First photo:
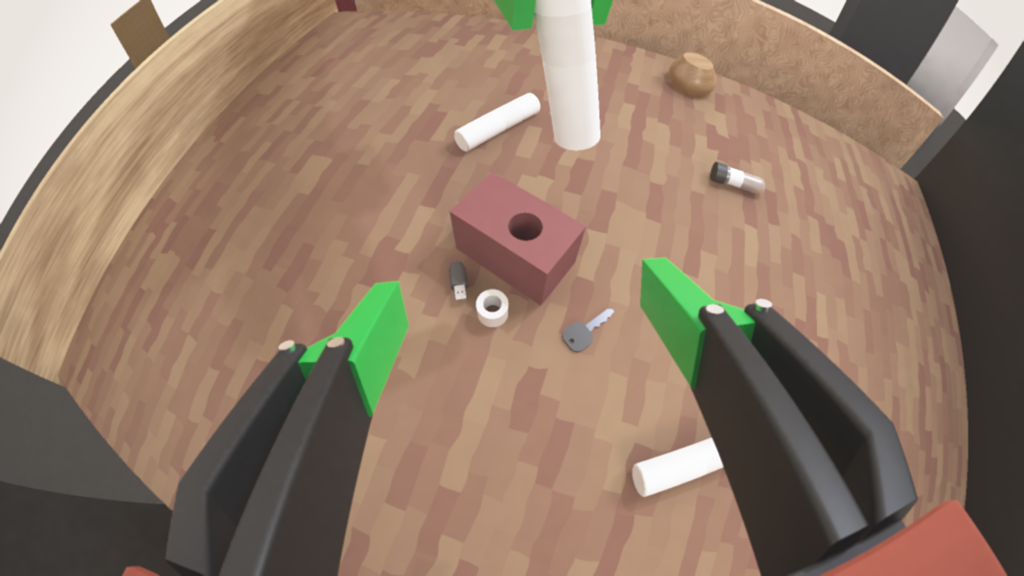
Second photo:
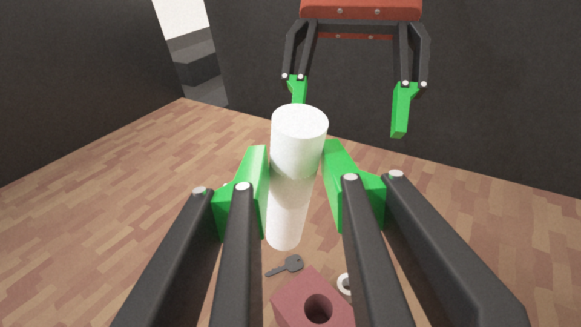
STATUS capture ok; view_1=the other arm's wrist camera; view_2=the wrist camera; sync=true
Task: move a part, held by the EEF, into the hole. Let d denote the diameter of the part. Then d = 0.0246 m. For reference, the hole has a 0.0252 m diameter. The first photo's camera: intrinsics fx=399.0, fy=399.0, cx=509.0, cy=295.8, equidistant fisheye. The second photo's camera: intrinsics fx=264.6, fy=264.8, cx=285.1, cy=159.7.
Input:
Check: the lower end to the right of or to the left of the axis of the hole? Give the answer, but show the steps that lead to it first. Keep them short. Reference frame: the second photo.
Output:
Lower end at (283, 234), hole at (318, 308)
Gap along the axis ≈ 91.1 mm
Pushed straight in, it lands at (293, 296)
Its miss has a component of 23.8 px to the left
Scale that way ≈ 1.12 px/mm
Offset = 23.8 / 1.12 = 21.2 mm
Final answer: Left

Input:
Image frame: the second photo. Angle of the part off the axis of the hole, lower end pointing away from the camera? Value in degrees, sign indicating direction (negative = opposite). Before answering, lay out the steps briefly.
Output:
If it were straight, the part would be seen about 37° from end-on
It's seen about 29° from end-on
Its back end leans 37 - 29 = 8° nearer to the camera, so its lower end points further from the camera
Final answer: +8

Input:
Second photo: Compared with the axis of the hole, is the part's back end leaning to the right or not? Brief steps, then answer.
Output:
Lower end at (283, 234)
50 mm back along its center line: (289, 190)
If it were straight, that would be at (274, 182)
The difference has a component of 14.3 px to the right
At about 1.74 px/mm, that's 14.3 / 1.74 = 8.2 mm
Its back end leans asin(8.2 / 50) = 9° that way, so its lower end points to the left
Final answer: Yes

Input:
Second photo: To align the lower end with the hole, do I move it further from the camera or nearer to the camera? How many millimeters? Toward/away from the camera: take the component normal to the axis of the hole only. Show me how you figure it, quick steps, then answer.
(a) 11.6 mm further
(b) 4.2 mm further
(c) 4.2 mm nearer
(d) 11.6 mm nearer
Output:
The second photo: lower end at (283, 234), hole at (318, 308)
The first photo: lower end at (577, 137), hole at (525, 226)
Let g be the gap along the axis, d the offset away from the second photo's camera, and s the offset to the right in the second photo
s ≈ -21.2 mm
In the second photo it looks 44.5 mm out along the axis: 0.39 g + 0.92 d + 0.09 s = 44.5
In the first photo it looks 51.0 mm out along the axis: 0.58 g - 0.75 d - 0.31 s = 51.0
Solving: g = 91.6 mm, d = 11.6 mm
Final answer: d
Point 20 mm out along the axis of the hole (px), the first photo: (526, 209)
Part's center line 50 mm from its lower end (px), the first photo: (568, 55)
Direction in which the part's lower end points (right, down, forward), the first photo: [0.19, 0.50, 0.84]
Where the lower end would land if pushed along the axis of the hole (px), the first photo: (558, 232)

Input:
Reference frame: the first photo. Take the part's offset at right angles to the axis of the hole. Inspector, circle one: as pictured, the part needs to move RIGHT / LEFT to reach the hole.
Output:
Left
